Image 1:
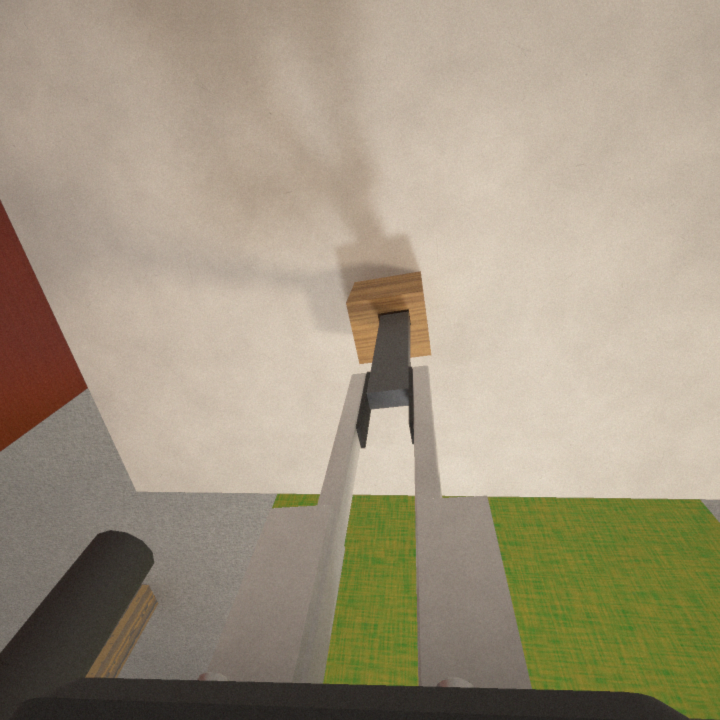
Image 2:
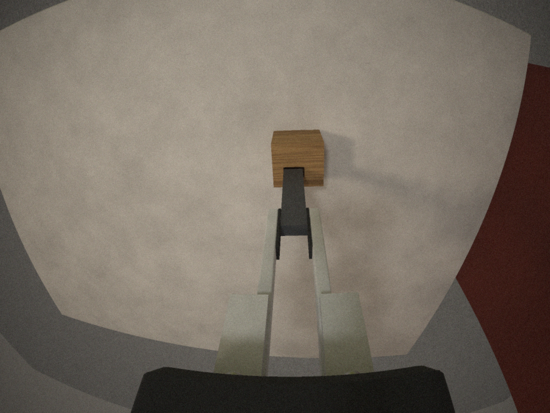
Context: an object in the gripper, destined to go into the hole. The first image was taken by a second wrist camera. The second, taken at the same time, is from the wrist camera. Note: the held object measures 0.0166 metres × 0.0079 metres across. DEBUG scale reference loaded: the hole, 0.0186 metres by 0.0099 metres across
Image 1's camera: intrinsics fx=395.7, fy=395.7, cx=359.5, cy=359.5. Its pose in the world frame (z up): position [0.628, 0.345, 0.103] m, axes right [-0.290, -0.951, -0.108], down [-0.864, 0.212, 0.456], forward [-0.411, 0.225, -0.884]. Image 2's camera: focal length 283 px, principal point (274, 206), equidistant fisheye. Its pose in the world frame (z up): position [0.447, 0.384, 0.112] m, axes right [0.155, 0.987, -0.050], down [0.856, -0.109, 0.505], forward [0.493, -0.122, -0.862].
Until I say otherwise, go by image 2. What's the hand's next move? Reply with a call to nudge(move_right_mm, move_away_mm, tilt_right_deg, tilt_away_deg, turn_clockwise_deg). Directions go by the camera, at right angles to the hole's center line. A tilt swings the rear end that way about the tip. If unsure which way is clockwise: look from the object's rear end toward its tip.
nudge(0.8, -0.1, 0, 0, 0)
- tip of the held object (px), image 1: (395, 319)
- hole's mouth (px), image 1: (394, 319)
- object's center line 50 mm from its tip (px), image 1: (392, 357)
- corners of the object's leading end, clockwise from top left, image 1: (380, 315), (408, 311), (410, 324), (382, 327)
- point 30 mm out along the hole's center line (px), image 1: (392, 340)
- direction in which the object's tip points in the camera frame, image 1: [0.11, -0.45, 0.89]
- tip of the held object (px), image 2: (293, 173)
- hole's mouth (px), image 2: (293, 172)
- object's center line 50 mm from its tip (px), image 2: (293, 200)
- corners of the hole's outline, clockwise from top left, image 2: (283, 167), (304, 166), (304, 177), (283, 177)
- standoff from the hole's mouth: 1.4 mm
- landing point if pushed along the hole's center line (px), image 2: (293, 172)
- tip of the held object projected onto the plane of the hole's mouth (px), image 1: (395, 318)
